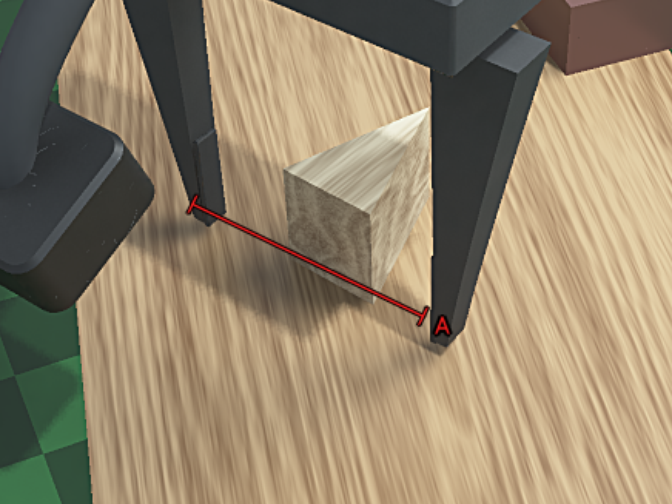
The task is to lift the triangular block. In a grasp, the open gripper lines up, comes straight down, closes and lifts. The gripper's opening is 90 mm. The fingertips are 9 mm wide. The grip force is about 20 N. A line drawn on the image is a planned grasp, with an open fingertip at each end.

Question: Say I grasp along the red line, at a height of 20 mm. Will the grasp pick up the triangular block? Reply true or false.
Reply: false
